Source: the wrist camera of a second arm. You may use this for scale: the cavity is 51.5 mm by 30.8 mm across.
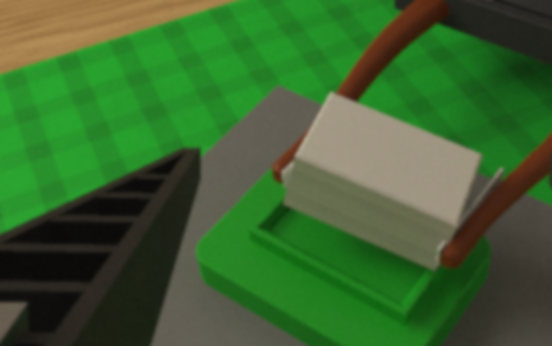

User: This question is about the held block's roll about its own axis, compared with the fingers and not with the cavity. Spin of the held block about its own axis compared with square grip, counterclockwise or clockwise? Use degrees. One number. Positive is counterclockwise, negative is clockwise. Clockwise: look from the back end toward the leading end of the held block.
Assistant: 14.2

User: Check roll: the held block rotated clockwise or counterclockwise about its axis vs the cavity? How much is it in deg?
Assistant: Counterclockwise, 13.8 degrees

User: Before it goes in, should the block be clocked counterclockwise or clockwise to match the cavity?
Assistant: clockwise

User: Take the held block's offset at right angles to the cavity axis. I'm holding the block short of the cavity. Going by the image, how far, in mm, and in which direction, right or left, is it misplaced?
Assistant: 5.0 mm, right

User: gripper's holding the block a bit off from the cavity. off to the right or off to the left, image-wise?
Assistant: to the right

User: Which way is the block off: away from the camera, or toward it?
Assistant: away

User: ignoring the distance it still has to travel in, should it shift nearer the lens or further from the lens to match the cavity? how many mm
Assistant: nearer the lens, 4.4 mm

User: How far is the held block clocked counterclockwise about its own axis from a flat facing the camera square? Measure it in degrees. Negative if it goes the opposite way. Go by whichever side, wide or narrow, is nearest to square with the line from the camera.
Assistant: -2.9

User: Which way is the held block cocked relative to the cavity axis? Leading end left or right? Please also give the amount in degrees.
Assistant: Left, 12.9 degrees

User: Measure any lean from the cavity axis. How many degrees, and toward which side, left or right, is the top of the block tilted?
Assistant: 12.9 degrees, right

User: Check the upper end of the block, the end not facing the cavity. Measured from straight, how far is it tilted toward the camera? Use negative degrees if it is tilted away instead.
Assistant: 4.8°

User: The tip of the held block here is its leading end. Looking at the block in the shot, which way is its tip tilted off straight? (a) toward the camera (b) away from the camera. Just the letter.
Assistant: b
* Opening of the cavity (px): (357, 229)
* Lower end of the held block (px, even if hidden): (372, 203)
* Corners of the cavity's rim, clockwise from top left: (319, 168), (452, 232), (401, 299), (265, 226)
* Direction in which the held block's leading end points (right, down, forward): [-0.15, 0.67, 0.73]
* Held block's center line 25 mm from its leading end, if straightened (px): (372, 148)
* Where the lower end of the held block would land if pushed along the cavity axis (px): (373, 218)
